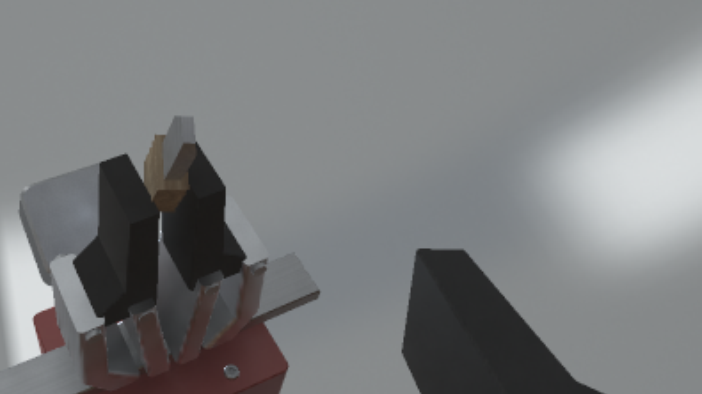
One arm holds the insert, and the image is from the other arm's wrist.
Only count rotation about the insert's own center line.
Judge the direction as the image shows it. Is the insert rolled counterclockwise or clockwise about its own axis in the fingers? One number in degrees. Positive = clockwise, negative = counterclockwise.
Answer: +20
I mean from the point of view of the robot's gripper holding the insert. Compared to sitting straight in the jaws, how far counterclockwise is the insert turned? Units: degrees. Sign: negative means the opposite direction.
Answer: +20
